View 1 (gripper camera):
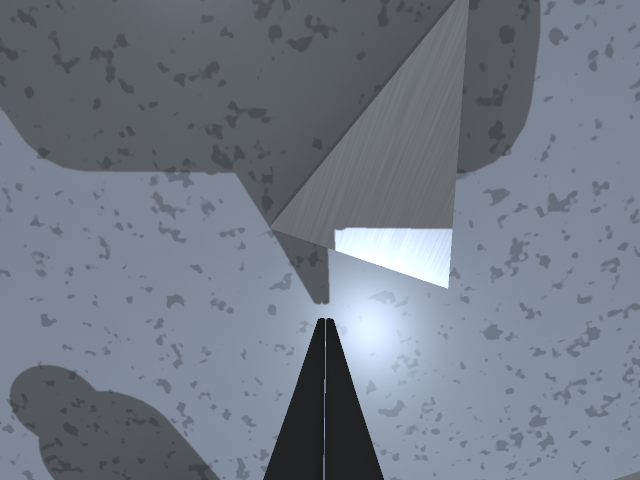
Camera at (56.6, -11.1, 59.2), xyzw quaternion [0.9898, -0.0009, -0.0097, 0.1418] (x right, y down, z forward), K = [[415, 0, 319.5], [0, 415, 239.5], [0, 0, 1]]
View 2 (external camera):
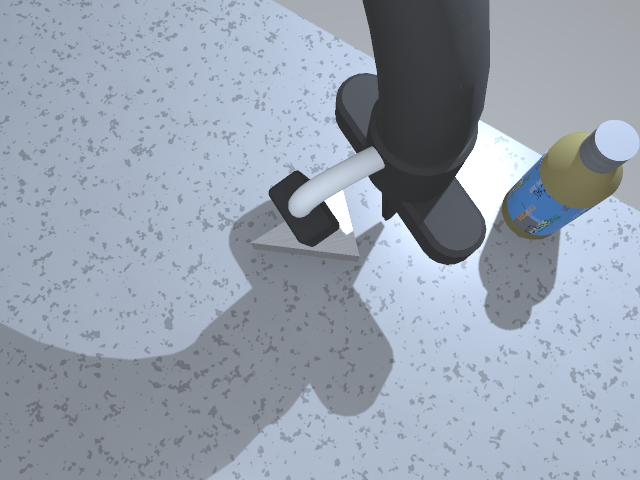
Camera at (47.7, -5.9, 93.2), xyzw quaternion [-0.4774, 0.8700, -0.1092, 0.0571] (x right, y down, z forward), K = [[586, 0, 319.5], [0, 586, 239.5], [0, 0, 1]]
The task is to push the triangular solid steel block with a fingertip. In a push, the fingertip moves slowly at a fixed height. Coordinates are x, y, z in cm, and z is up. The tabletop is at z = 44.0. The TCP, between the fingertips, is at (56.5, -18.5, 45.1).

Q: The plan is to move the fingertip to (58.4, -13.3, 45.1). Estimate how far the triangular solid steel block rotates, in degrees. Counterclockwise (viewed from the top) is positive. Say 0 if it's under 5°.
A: 0
